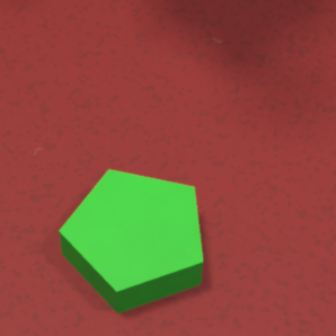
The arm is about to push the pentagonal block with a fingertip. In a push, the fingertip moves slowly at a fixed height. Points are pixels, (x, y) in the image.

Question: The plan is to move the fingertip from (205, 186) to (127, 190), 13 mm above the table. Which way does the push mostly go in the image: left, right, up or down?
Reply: left

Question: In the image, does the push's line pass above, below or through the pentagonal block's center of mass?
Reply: Above it

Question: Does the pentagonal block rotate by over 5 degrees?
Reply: Yes
